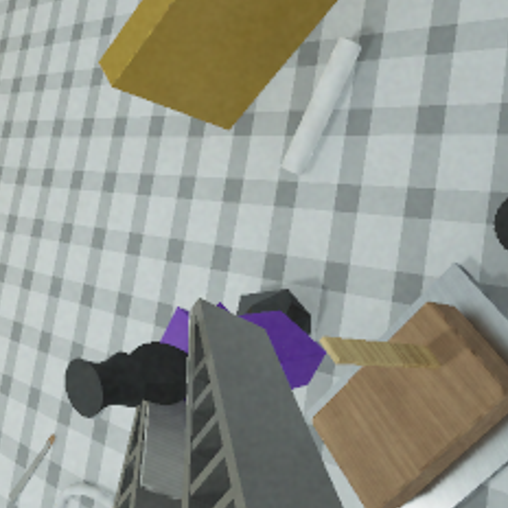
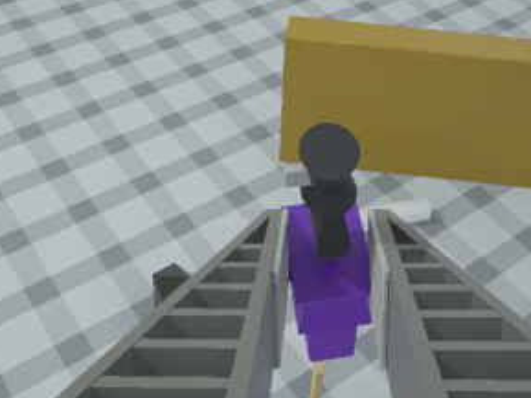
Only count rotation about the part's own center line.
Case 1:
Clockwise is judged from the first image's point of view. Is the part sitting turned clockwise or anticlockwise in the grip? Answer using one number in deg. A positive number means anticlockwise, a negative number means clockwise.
10
